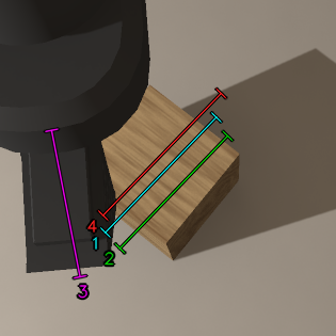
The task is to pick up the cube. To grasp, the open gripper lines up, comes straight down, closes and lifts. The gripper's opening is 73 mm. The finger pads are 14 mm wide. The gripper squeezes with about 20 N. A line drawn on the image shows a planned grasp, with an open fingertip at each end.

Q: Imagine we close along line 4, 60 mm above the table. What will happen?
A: The fingers miss it, and close on air.
